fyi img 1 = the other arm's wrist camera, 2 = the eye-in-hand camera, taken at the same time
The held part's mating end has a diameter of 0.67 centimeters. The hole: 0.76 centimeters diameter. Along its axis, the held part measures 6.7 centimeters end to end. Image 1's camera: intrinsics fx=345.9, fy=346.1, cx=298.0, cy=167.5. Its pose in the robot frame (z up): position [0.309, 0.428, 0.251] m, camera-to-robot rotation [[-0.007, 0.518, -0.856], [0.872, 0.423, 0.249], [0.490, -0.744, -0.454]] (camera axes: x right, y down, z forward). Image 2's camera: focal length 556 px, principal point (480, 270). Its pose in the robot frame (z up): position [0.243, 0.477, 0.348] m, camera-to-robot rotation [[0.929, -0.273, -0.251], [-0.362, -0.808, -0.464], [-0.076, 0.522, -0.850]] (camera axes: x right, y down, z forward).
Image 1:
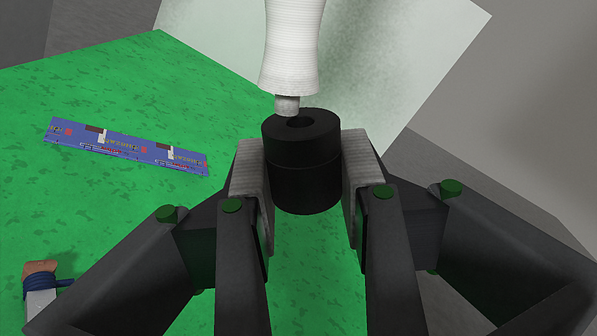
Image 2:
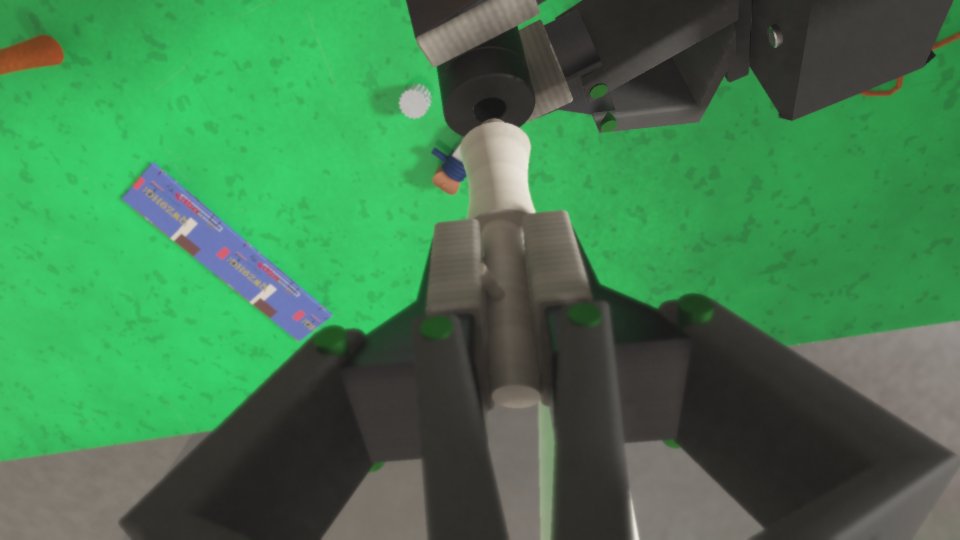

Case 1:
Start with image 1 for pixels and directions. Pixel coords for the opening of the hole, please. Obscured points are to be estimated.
(300, 121)
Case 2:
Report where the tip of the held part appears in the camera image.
(286, 112)
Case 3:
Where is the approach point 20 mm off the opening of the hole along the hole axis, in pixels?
(293, 44)
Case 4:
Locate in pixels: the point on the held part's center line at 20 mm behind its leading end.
(292, 33)
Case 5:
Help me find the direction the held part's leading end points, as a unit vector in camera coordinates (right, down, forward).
[-0.09, 0.87, 0.48]
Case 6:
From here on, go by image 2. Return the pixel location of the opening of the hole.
(489, 110)
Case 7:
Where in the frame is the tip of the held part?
(493, 129)
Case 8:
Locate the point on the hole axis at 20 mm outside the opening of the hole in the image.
(503, 180)
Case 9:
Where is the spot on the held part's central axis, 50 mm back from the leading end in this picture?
(509, 311)
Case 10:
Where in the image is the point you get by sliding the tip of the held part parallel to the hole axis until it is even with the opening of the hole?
(491, 120)
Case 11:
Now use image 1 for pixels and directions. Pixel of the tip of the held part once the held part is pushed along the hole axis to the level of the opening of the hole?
(287, 121)
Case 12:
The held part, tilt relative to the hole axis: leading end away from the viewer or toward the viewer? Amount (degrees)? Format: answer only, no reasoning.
toward, 2°
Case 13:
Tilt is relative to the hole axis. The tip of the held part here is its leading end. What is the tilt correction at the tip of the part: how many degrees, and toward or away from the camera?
2° away from the camera
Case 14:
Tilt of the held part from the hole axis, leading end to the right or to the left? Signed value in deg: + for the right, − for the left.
-10
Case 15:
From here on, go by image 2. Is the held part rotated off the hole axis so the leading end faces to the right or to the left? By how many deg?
right, 4°
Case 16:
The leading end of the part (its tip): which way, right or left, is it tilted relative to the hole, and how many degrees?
Right, 4°
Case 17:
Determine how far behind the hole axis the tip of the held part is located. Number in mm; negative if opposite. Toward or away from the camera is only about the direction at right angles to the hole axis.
4
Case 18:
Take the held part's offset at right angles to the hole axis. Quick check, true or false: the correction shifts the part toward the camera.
True
